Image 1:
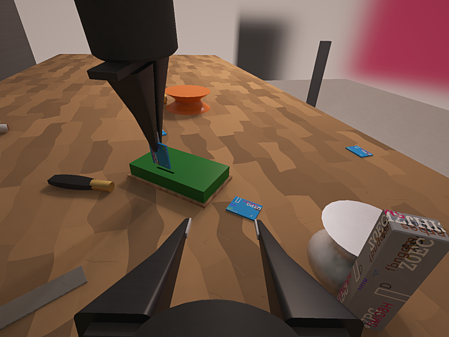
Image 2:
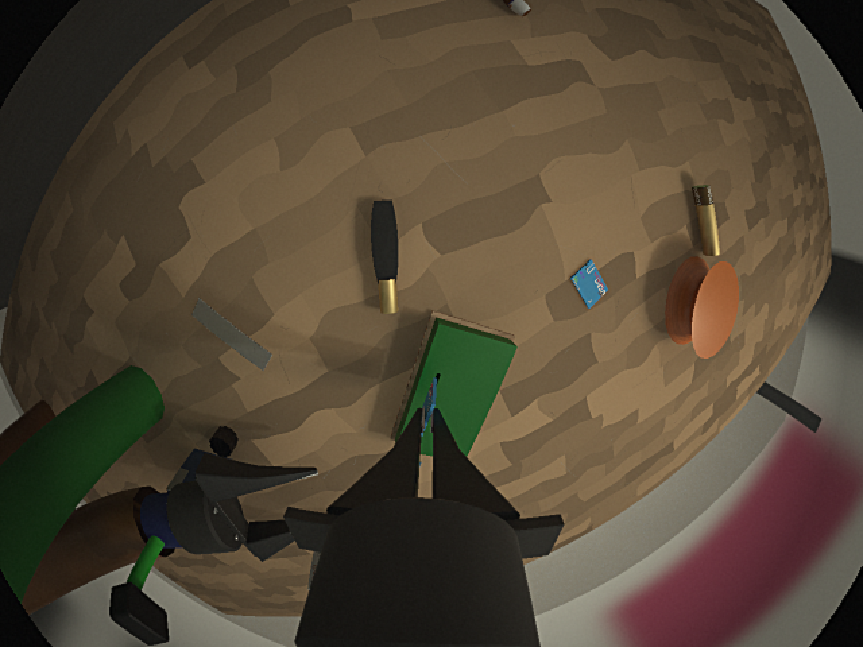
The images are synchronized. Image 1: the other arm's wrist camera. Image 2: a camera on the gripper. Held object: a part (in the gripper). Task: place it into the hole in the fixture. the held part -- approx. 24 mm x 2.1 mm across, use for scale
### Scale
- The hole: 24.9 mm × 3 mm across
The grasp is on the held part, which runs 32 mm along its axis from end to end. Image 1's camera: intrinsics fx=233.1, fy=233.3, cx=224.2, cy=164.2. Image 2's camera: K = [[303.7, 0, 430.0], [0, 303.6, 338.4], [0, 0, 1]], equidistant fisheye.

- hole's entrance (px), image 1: (165, 170)
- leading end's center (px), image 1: (162, 165)
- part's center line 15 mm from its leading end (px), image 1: (159, 155)
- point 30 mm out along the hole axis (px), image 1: (162, 147)
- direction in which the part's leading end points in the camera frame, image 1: [-0.01, 0.76, 0.65]
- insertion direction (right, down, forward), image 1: [-0.04, 0.85, 0.53]
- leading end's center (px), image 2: (429, 393)
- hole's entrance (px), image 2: (433, 389)
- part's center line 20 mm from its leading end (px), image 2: (427, 409)
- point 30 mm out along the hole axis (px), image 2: (439, 412)
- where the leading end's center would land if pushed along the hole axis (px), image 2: (428, 387)
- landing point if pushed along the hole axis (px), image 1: (162, 171)
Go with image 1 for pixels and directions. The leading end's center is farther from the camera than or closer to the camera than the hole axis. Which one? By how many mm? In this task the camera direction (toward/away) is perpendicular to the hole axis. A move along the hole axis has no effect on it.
3 mm closer
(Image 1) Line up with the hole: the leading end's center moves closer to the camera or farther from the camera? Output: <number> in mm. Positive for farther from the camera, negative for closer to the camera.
3
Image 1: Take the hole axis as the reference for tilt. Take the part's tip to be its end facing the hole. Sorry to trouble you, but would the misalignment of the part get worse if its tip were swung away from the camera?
Yes
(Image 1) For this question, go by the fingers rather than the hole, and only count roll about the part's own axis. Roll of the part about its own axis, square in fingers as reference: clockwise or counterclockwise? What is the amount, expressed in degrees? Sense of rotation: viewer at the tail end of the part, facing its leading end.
18° clockwise
